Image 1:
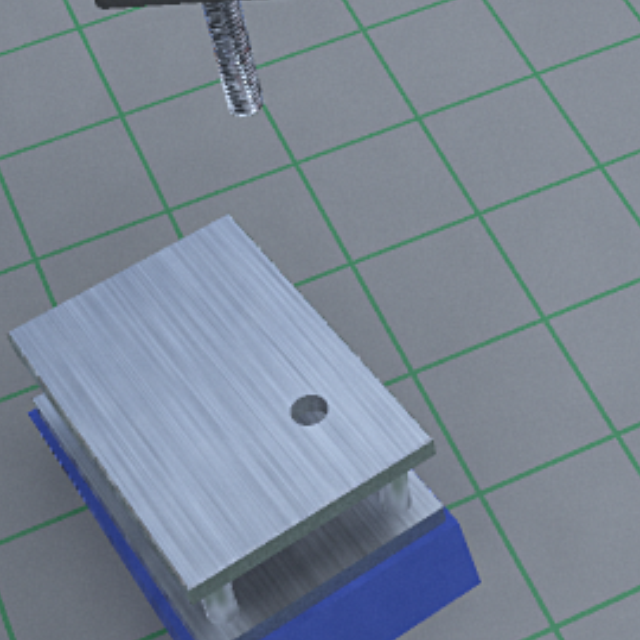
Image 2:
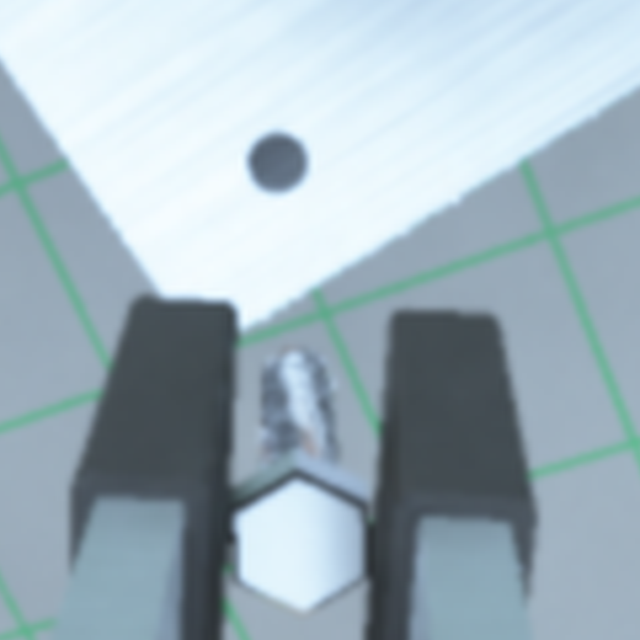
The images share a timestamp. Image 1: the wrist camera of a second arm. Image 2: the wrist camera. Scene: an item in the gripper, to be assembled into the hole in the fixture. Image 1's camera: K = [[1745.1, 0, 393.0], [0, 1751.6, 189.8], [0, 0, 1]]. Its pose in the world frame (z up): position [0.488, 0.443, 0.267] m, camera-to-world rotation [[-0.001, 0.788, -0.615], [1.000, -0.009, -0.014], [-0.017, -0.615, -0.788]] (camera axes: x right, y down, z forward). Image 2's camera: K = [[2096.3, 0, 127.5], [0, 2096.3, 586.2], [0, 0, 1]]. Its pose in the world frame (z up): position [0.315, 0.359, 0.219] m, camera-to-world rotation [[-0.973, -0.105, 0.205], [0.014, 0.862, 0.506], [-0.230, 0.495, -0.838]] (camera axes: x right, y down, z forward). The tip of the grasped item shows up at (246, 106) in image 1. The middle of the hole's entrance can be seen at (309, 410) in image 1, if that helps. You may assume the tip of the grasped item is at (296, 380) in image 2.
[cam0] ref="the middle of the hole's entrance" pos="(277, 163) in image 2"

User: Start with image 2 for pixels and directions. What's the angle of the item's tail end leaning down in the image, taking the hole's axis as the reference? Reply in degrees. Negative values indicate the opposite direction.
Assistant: -1
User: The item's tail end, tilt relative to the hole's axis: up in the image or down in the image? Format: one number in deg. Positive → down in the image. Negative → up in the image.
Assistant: -1
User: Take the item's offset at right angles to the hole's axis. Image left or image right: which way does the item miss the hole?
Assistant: Image right
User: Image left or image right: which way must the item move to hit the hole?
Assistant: Image left
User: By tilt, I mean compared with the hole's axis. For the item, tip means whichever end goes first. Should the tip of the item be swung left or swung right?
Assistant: It should be swung right.
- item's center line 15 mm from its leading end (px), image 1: (224, 16)
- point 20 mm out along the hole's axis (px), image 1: (290, 326)
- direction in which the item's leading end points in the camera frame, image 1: [0.13, 0.73, 0.67]
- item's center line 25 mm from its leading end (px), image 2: (300, 518)
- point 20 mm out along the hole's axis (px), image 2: (269, 219)
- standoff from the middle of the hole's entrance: 61 mm
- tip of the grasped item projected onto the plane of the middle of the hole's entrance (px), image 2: (314, 164)
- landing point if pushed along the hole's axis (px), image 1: (310, 392)
